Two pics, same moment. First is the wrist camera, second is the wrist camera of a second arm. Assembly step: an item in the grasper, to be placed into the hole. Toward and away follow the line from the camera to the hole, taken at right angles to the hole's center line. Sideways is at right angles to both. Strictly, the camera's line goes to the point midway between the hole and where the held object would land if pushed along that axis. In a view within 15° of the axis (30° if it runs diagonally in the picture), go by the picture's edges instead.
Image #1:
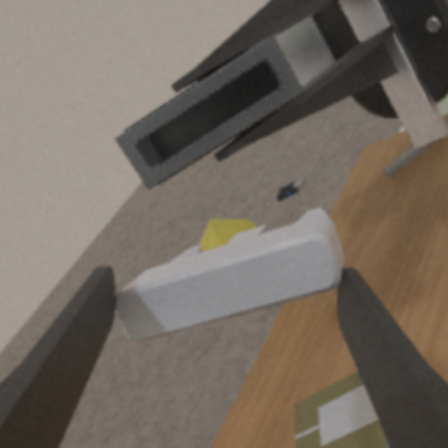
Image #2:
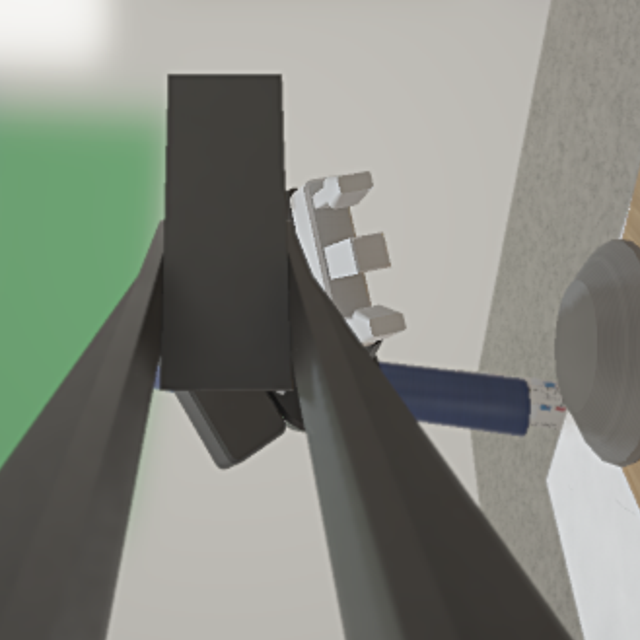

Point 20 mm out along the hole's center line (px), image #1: [201, 120]

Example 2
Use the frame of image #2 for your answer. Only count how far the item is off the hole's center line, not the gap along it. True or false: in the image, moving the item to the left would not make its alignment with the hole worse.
True

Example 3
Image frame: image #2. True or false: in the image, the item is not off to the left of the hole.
True
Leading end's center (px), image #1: [257, 243]
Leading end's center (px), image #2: [371, 252]
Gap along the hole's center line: 13 mm
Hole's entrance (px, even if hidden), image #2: [224, 259]
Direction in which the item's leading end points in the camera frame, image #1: [0.21, -0.28, 0.94]
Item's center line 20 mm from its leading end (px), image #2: [342, 260]

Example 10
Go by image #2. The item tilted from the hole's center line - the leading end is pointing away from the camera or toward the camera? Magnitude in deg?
4.2° toward

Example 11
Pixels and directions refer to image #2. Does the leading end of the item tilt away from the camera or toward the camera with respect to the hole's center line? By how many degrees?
4.2° toward
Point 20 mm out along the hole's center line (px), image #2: [224, 280]
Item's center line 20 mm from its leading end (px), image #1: [239, 266]
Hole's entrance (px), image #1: [207, 115]

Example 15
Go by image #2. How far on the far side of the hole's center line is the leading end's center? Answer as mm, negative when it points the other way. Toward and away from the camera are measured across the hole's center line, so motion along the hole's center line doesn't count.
18

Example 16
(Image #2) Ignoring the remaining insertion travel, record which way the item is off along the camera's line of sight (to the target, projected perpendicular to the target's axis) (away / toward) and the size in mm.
Away, 18 mm

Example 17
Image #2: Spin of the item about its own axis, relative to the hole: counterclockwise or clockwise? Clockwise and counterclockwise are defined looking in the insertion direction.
Clockwise
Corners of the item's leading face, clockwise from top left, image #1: [186, 249], [321, 206], [331, 237], [197, 278]
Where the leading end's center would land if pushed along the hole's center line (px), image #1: [256, 230]

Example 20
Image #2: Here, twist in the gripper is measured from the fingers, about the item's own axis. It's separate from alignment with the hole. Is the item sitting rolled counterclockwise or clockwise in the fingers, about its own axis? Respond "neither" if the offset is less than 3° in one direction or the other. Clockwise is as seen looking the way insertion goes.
Counterclockwise
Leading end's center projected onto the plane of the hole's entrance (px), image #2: [388, 234]

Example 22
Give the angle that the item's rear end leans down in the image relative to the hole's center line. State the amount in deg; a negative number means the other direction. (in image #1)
-1.1
